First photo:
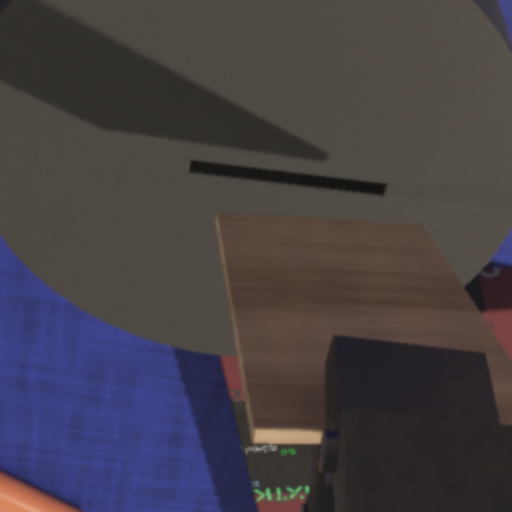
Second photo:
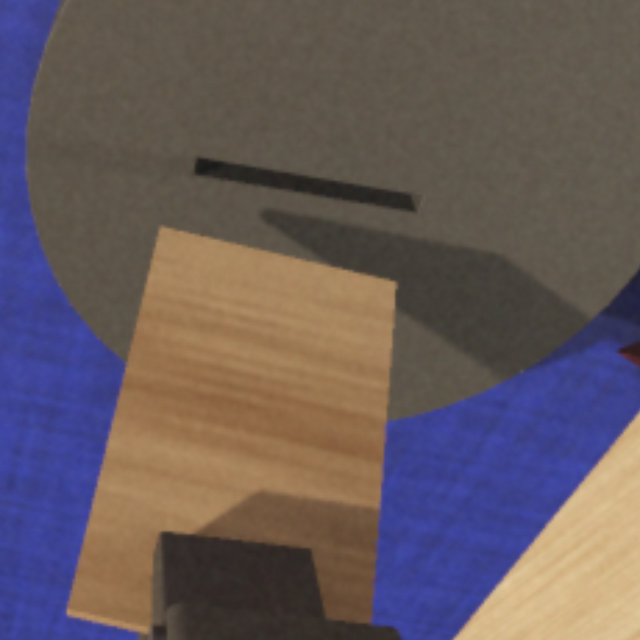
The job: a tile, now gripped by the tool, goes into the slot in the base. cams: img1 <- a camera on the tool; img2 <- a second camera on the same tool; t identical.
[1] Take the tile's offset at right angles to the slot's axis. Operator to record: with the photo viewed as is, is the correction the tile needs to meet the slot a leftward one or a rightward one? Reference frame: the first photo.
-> Leftward

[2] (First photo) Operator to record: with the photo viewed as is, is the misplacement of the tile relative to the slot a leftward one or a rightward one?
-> Rightward

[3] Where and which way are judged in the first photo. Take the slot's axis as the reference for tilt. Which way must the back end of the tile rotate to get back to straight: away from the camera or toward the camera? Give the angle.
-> Away from the camera, 18°

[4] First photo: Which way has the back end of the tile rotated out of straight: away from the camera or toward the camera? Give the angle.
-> Toward the camera, 18°

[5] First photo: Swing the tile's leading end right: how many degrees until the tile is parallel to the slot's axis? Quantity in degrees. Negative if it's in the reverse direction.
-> +9

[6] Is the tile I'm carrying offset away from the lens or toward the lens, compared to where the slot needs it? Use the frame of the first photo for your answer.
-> It's offset toward the lens.

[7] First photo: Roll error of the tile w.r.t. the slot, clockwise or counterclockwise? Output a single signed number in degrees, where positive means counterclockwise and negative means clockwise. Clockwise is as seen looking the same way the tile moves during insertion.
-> 0
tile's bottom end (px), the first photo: (321, 223)
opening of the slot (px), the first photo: (288, 178)
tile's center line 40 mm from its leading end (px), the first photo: (361, 321)
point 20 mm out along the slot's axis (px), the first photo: (286, 240)
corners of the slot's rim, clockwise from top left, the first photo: (189, 160), (386, 184), (383, 196), (188, 172)
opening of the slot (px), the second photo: (309, 186)
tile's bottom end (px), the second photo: (277, 257)
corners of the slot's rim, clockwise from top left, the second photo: (197, 158), (423, 197), (417, 213), (194, 175)
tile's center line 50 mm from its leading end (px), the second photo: (237, 508)
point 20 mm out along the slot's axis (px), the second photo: (320, 240)
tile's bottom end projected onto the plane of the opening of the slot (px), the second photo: (270, 204)
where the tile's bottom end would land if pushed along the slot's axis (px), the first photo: (320, 164)

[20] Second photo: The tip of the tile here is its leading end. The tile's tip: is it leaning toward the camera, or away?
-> toward

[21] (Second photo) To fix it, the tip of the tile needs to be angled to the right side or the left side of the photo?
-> It needs to be angled to the left side.

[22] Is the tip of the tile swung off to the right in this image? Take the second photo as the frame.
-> Yes.
